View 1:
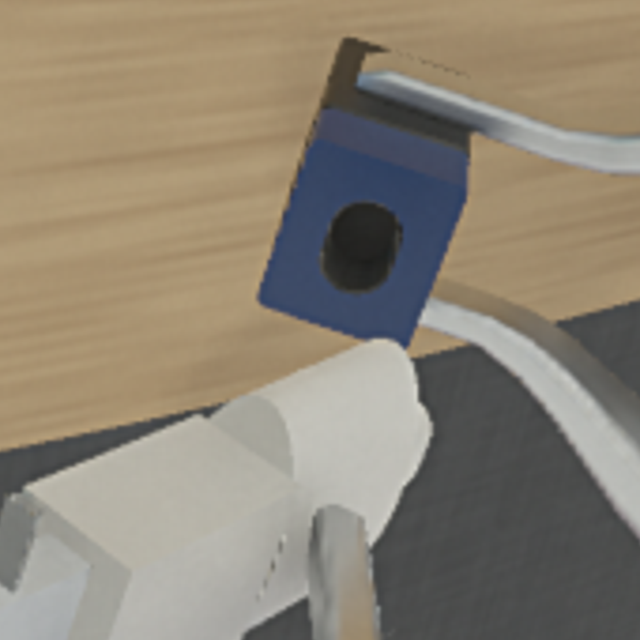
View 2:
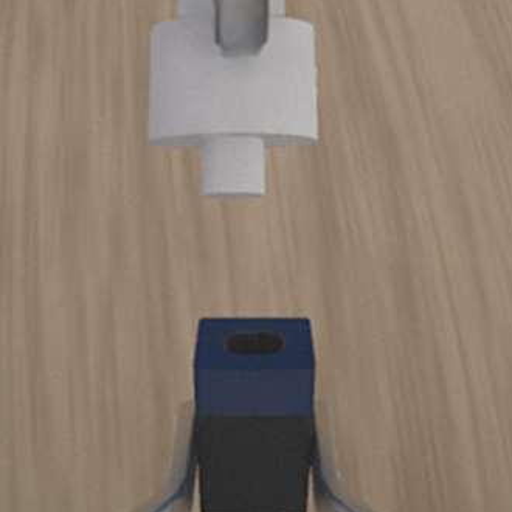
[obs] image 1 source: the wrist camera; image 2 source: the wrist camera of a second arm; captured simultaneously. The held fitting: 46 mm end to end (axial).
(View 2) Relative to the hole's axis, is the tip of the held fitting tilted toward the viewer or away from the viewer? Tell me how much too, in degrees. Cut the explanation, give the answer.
29.9° toward
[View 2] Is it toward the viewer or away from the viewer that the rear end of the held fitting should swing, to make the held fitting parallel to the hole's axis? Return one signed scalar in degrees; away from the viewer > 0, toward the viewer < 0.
-29.9
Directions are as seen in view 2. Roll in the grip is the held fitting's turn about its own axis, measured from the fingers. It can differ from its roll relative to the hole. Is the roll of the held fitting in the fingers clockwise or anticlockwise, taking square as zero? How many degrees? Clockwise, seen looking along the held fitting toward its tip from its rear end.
18.1° clockwise
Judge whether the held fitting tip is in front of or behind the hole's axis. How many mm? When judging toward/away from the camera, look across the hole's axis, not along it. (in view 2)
5.5 mm in front
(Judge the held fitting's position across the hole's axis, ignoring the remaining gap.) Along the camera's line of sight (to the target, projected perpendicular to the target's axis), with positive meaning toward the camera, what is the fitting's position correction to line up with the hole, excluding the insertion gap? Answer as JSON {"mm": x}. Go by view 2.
{"mm": -5.5}
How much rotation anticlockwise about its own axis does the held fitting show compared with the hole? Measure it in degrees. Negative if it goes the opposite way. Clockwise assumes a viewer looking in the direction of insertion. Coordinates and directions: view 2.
0.5
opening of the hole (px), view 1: [360, 248]
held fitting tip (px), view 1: [397, 438]
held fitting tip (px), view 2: [233, 195]
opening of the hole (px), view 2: [254, 342]
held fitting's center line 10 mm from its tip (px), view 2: [232, 109]
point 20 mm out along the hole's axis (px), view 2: [254, 200]
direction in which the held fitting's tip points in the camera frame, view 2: [0.00, 0.98, -0.19]
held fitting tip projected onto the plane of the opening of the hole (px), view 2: [235, 365]
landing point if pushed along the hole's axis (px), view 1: [416, 295]
